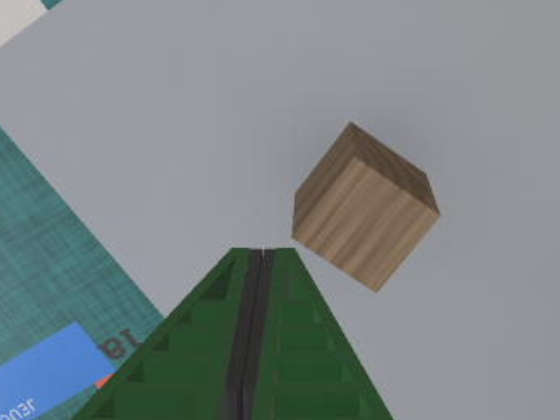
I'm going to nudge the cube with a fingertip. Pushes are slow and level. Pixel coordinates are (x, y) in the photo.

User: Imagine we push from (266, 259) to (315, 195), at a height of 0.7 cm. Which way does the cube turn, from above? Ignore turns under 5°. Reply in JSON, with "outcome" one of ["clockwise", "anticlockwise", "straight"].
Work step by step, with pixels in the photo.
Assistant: In the photo, it goes mostly up.
The center of mass is at (362, 203). Projected to the push's height, it's at (361, 192).
The push's line passes left of the center of mass.
Pushing up, left of the center of mass, turns it clockwise.
Answer: {"outcome": "clockwise"}
